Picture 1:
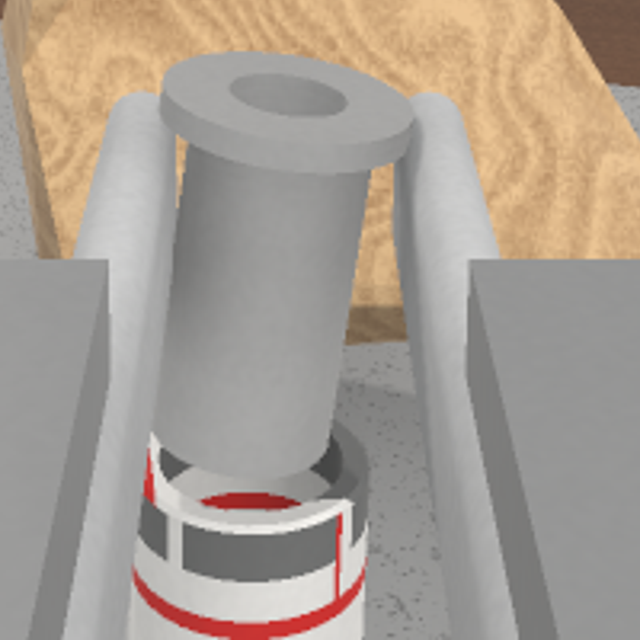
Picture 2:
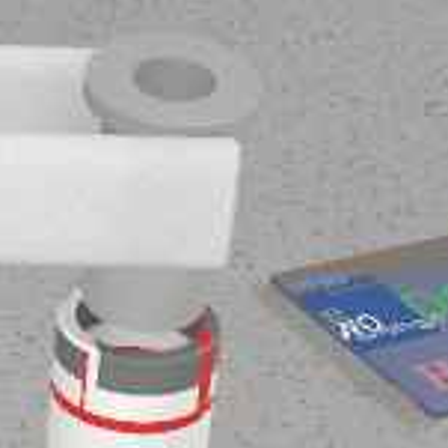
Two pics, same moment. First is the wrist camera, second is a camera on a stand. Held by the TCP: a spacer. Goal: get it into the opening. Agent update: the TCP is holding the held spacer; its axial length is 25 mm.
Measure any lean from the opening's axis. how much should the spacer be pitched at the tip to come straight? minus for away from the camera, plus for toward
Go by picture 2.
+6.1°
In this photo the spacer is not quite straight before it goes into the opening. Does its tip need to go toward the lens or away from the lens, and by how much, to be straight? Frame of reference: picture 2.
Toward the lens, 6.1°
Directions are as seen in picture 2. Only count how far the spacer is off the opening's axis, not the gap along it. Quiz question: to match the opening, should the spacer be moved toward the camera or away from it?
Toward it
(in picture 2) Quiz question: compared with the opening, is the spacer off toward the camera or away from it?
Away from it
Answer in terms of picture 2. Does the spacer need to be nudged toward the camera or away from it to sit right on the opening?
Toward it
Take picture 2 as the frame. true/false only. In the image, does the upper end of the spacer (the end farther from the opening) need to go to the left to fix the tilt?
true
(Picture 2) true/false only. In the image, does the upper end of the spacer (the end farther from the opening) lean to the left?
false
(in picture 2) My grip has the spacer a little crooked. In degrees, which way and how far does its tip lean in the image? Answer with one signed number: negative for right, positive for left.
1.9°
